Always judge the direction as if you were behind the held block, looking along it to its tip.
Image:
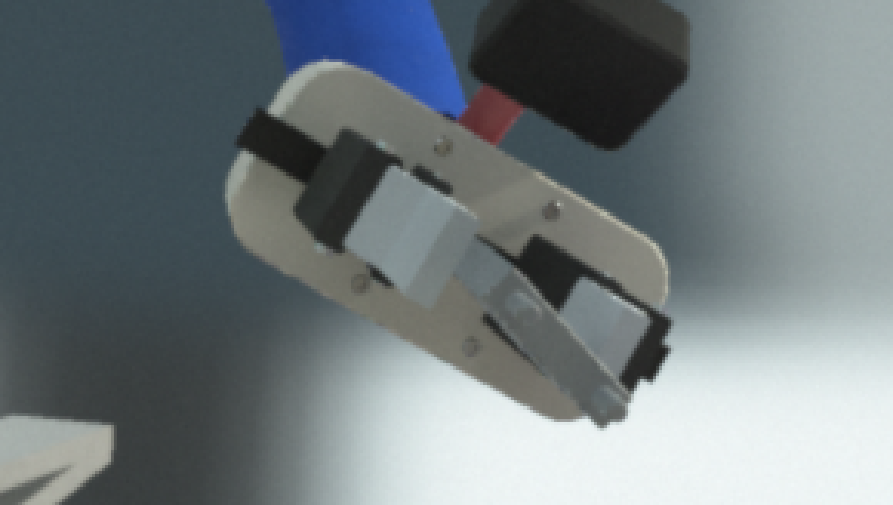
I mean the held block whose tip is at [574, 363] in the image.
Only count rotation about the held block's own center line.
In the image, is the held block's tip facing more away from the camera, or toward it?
Toward

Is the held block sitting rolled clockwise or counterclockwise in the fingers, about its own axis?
Counterclockwise
